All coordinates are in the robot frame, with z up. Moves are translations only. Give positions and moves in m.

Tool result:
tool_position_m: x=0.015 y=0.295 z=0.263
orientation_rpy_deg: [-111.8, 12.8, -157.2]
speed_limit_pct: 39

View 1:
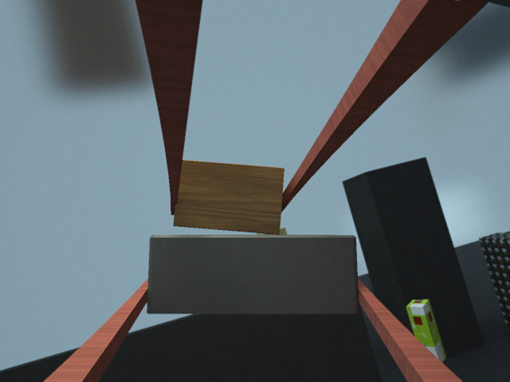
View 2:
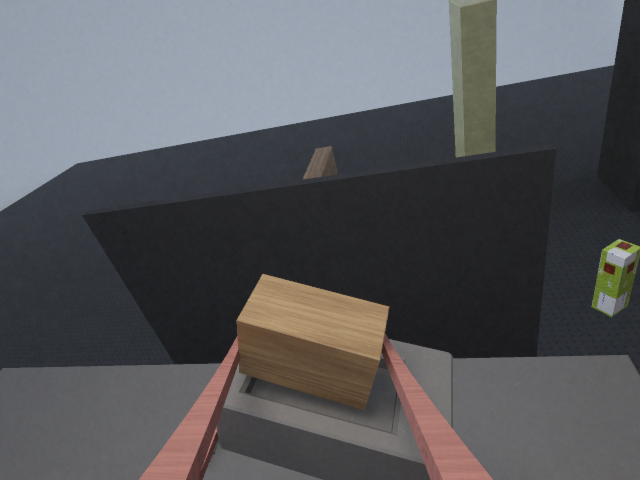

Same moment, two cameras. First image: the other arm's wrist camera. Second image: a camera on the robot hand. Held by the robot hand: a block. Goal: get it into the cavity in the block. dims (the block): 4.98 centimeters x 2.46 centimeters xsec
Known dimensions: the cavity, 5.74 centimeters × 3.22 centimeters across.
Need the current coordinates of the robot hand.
x=0.015 y=0.295 z=0.263

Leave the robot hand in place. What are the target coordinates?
x=0.015 y=0.295 z=0.263

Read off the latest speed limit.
39%
